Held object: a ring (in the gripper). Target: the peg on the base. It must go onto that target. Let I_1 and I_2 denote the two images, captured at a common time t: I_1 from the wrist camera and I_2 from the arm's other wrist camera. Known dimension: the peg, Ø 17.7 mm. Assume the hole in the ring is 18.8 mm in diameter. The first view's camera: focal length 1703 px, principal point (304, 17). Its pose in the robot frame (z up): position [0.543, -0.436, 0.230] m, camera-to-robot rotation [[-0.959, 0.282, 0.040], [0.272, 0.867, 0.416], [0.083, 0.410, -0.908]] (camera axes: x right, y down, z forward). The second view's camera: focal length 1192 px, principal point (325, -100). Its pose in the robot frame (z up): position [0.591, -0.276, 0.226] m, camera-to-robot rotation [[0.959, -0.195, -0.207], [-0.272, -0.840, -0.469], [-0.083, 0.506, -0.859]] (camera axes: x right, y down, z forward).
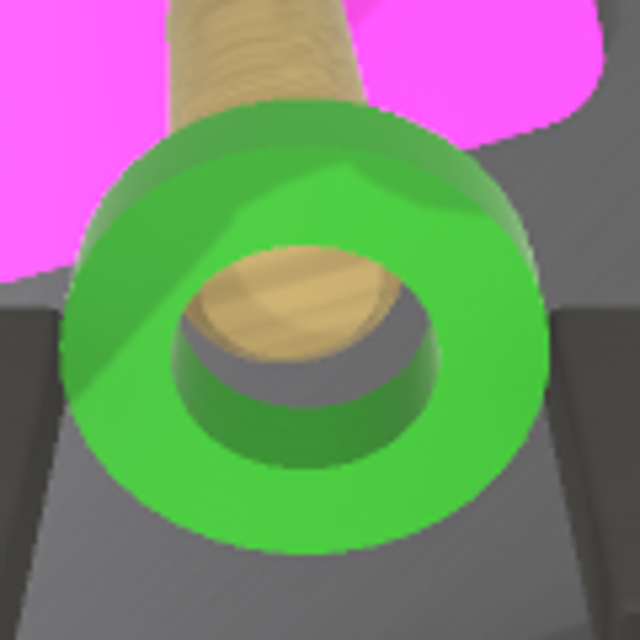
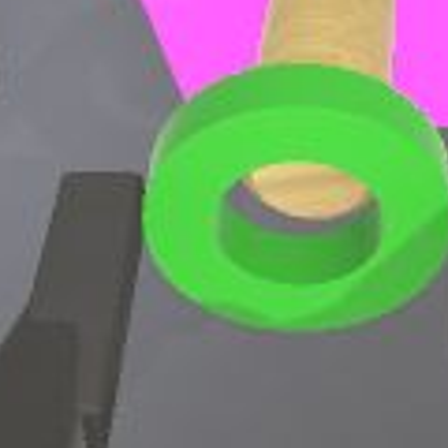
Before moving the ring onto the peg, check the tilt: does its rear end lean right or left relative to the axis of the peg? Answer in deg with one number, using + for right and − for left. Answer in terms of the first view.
-5
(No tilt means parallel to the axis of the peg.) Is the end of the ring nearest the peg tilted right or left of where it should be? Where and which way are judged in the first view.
right
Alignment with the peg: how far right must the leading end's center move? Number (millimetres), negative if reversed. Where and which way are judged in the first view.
-1
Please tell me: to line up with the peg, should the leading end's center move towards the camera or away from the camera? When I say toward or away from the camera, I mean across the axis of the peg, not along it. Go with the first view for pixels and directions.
Towards
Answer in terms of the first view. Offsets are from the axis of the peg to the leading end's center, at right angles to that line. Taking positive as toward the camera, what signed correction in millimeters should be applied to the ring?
+1 mm
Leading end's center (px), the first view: (304, 303)
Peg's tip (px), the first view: (290, 281)
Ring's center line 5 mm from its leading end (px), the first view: (304, 342)
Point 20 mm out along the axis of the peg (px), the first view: (314, 454)
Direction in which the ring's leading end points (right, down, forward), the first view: [0.00, -0.40, 0.91]
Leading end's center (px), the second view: (300, 178)
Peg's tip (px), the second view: (309, 175)
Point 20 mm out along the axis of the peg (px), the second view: (291, 314)
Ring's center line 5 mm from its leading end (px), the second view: (299, 210)
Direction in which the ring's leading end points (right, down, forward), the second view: [0.00, -0.51, 0.86]
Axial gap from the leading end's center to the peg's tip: 2 mm
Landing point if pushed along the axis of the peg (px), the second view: (301, 169)
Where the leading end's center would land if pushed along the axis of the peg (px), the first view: (303, 291)
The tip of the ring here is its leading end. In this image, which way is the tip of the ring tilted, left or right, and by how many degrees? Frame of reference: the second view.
Left, 5 degrees
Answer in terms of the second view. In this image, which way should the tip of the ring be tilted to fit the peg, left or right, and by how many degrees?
Right, 5 degrees
